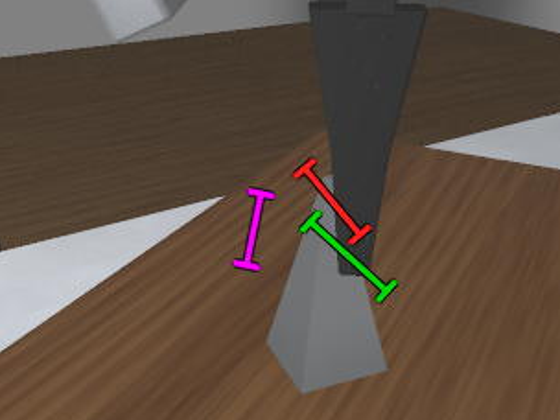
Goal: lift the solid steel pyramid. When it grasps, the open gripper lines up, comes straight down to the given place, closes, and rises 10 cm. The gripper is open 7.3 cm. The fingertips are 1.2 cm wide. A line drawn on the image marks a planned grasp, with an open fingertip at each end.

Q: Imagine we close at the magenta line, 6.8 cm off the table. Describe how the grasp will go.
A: The fingers miss it, and close on air.
